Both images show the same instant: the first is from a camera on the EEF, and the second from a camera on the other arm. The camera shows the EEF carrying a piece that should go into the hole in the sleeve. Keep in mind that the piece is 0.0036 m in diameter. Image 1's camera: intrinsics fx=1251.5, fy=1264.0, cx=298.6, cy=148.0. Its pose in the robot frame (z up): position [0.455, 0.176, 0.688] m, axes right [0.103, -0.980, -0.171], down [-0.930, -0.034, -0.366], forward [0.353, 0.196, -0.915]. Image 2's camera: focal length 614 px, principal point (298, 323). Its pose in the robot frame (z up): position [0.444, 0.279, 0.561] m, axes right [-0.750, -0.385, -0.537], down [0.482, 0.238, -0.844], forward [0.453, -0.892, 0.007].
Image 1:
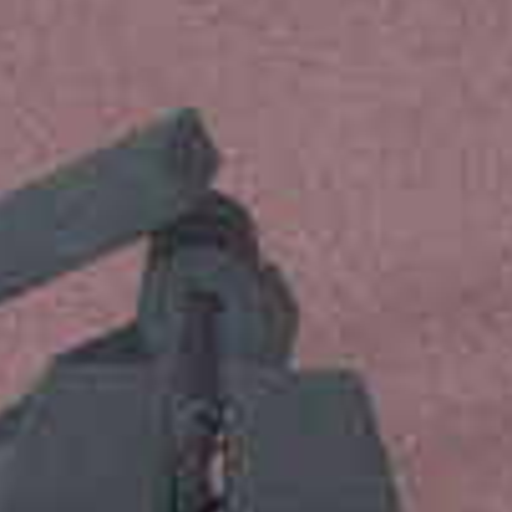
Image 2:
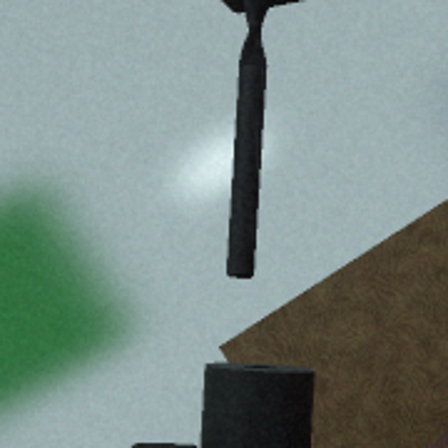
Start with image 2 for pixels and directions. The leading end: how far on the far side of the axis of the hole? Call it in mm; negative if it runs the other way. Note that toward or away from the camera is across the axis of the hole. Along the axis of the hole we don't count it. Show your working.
Image 2: leading end at (239, 277), hole at (260, 367)
Image 1: leading end at (200, 310), hole at (202, 309)
Let g be the gap along the axis, d the offset away from image 2's camera, and s the offset to the right in image 2
s ≈ -3.3 mm
In image 2 it looks 11.4 mm out along the axis: 1.0 g + 0.07 d = 11.4
In image 1 it looks -0.1 mm across the axis (right is positive): 0.87 d + 0.5 s = -0.1
Solving: g = 11.3 mm, d = 1.8 mm
Answer: +1.8
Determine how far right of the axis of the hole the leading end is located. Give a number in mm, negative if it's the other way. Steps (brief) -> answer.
Leading end at (239, 277), hole at (260, 367)
Gap along the axis ≈ 11.3 mm
Pushed straight in, it lands at (234, 364)
Its miss has a component of 25.8 px left
Scale that way ≈ 7.8 px/mm
Offset = 25.8 / 7.8 = 3.3 mm
Answer: -3.3
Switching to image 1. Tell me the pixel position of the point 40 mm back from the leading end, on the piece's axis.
(197, 505)
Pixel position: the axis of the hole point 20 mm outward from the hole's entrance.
(199, 380)
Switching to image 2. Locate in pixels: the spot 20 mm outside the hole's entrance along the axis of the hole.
(269, 210)
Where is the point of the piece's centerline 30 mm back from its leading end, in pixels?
(254, 48)
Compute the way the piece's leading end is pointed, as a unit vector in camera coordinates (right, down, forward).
[-0.06, 1.00, -0.01]
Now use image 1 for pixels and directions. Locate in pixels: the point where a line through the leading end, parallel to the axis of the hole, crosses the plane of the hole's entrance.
(201, 276)
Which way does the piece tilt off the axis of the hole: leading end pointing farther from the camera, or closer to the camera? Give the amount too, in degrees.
0 deg
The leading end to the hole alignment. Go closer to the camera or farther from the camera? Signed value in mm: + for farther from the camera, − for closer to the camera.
+3.8
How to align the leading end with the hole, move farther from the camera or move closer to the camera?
Farther
